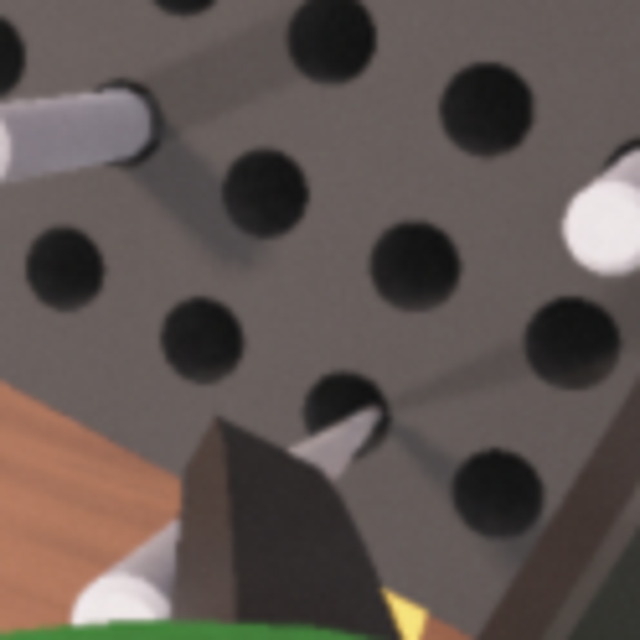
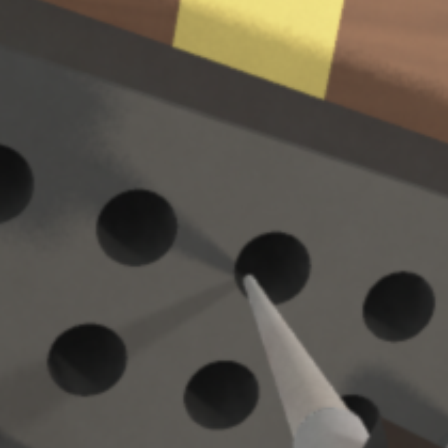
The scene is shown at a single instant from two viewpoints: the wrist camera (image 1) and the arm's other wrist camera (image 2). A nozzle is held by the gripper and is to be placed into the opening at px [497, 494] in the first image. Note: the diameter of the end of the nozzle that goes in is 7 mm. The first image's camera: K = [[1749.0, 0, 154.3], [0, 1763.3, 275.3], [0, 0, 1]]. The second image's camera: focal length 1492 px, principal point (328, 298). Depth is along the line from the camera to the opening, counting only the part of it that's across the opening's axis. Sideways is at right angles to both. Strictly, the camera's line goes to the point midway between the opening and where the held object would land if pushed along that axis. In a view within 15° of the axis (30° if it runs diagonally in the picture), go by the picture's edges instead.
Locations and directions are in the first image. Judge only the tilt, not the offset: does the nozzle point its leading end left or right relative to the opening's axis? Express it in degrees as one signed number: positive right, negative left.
-1.0
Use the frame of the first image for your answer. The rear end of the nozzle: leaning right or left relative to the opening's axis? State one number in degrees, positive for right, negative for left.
1.0
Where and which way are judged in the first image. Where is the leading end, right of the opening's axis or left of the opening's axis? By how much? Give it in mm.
14.3 mm left
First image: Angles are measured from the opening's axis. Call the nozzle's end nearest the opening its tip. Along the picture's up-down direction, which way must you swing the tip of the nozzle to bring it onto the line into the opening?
Upward
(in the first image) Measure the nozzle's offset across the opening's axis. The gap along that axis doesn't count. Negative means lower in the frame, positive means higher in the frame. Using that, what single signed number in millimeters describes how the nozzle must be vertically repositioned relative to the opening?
-8.5 mm
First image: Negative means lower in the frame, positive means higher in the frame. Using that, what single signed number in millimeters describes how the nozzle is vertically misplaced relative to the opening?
+8.5 mm
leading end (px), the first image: (374, 413)
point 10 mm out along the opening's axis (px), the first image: (482, 517)
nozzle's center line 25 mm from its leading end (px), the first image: (322, 458)
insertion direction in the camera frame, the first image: [0.35, -0.14, 0.93]
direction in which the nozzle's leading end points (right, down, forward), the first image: [0.33, -0.11, 0.94]
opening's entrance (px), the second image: (137, 228)
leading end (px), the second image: (248, 280)
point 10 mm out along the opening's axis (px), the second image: (148, 254)
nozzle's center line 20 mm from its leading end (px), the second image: (280, 344)
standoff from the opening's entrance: 1.1 mm
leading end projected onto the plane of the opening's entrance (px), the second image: (246, 277)
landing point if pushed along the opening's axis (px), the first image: (376, 411)
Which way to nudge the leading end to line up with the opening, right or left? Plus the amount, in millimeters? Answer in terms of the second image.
9.8 mm left
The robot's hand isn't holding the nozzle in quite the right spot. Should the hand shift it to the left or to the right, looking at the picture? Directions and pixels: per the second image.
It should shift it to the left.
